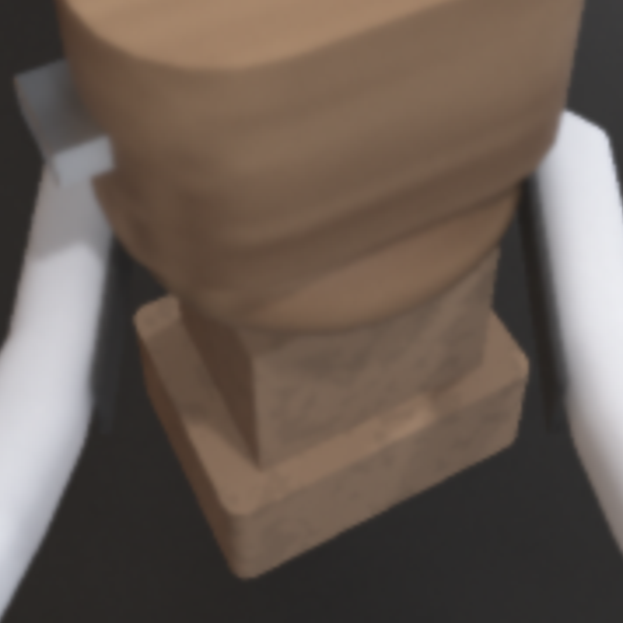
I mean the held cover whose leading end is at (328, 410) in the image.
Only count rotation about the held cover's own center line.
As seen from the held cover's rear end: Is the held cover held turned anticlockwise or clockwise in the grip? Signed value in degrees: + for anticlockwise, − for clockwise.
28
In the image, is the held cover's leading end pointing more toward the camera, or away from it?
away
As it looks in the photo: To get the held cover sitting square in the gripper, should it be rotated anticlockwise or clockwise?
clockwise
